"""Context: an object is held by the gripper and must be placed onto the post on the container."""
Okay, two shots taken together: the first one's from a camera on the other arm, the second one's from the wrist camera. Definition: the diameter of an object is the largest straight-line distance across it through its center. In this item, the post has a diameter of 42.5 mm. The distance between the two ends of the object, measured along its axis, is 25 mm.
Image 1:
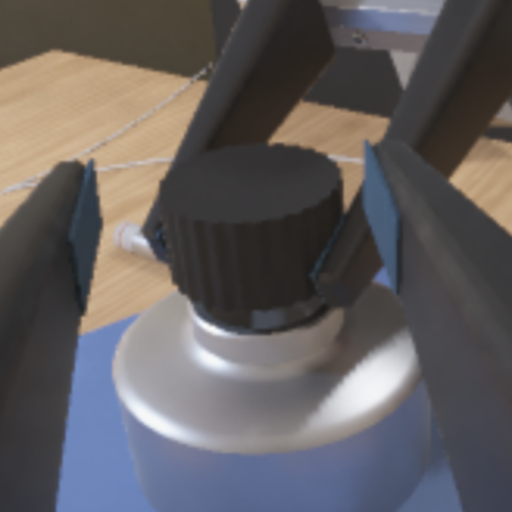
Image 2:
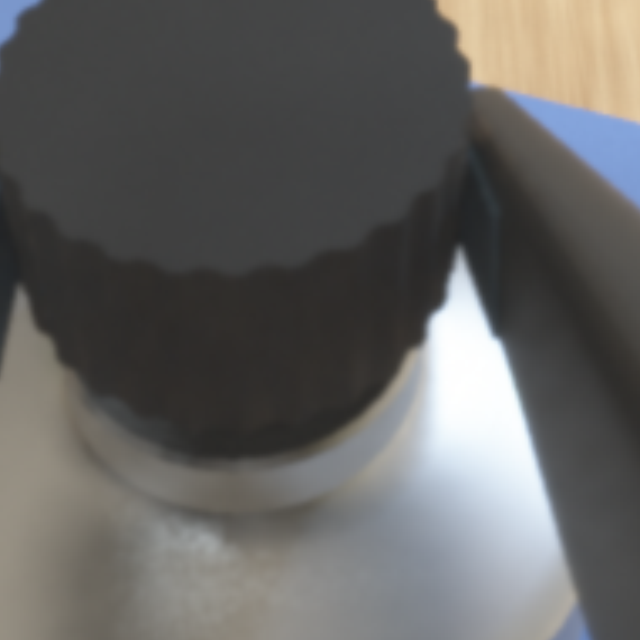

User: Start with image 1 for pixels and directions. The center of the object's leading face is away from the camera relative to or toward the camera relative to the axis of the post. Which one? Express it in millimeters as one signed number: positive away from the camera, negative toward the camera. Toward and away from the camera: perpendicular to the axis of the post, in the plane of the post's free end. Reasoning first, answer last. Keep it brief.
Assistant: Image 1: lower end at (258, 263), post at (264, 292)
Image 2: lower end at (239, 236), post at (240, 297)
Let g be the gap along the axis, d the offset away from image 1's camera, and s the offset to the right in image 1
s ≈ -0.7 mm
In image 1 it looks 8.2 mm out along the axis: 0.84 g + 0.54 d = 8.2
In image 2 it looks 6.5 mm out along the axis: 0.59 g - 0.66 d - 0.47 s = 6.5
Solving: g = 10.0 mm, d = -0.4 mm
So: -0.4

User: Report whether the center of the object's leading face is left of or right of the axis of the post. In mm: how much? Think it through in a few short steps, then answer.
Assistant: Lower end at (258, 263), post at (264, 292)
Gap along the axis ≈ 10.1 mm
Pushed straight on, it lands at (262, 294)
Its miss has a component of 2.5 px left
Scale that way ≈ 3.65 px/mm
Offset = 2.5 / 3.65 = 0.7 mm
So: 0.7 mm left

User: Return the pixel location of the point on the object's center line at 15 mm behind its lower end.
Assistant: (253, 214)

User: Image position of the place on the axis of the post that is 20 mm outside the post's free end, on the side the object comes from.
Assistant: (257, 230)

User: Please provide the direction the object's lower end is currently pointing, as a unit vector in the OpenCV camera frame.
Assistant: [0.09, 0.95, 0.31]

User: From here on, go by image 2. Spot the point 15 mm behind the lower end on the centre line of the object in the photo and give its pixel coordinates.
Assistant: (233, 145)

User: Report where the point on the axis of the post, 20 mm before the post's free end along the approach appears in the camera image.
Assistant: (233, 183)

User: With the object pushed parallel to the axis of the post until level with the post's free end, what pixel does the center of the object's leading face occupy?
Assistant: (242, 291)
